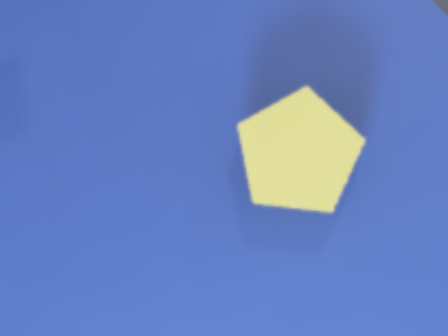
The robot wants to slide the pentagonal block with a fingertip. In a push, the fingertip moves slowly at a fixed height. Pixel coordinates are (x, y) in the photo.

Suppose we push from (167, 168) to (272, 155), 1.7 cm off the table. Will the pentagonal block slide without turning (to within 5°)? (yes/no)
yes
